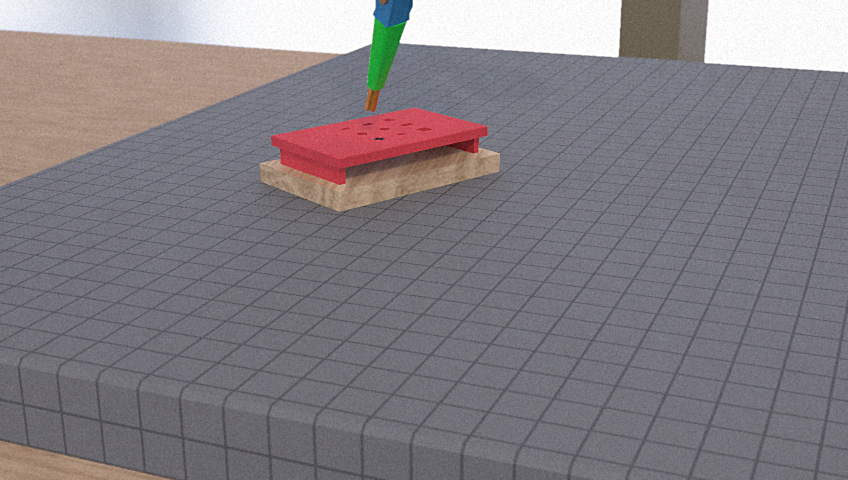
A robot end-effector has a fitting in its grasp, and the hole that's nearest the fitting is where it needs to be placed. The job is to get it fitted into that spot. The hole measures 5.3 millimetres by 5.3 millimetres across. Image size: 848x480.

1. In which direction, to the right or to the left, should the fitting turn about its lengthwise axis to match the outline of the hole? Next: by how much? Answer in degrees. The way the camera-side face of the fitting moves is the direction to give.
Unclear from this view: probably between 23° left and 17° right. A closer look or another angle would help.
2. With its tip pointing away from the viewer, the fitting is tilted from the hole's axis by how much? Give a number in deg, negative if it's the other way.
26
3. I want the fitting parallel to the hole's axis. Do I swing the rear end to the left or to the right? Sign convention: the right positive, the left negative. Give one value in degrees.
-11
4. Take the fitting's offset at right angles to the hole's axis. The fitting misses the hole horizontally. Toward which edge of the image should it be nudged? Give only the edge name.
right
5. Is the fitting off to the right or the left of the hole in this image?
The left
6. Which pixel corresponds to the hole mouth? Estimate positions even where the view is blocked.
(379, 138)
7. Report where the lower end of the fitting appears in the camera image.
(370, 108)
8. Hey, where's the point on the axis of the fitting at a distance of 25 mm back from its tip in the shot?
(380, 61)
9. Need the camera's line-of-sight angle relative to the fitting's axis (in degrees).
52
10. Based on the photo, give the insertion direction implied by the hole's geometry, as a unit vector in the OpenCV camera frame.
[0.01, 0.94, 0.33]
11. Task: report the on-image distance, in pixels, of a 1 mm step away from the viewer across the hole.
0.6
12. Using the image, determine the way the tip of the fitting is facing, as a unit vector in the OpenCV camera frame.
[-0.21, 0.69, 0.69]
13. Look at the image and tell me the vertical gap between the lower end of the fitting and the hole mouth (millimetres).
13.0
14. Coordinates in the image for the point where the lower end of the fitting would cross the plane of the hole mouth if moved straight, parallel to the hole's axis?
(370, 138)
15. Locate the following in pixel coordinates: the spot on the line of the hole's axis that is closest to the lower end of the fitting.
(378, 108)
